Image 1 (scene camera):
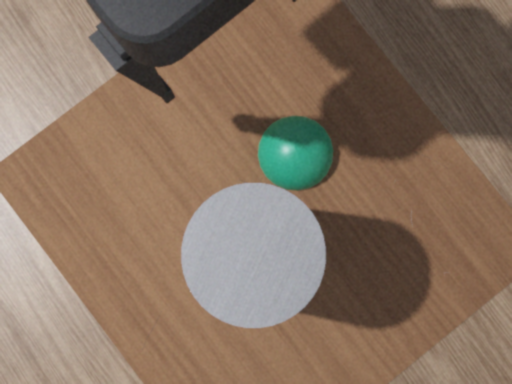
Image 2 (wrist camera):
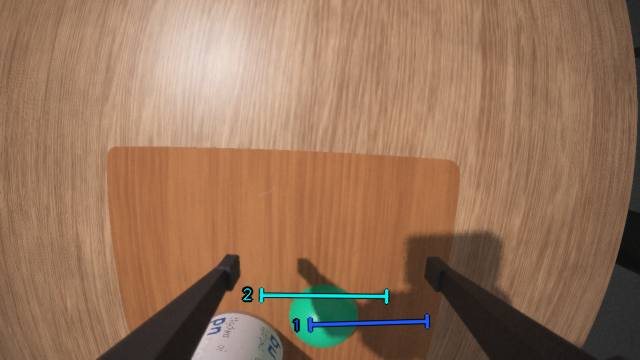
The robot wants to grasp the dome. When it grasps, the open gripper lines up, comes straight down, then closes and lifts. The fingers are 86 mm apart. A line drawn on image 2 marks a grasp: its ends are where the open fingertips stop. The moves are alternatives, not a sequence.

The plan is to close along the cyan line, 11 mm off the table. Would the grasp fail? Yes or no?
Yes

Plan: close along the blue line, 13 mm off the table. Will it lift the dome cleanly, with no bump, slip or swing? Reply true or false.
false
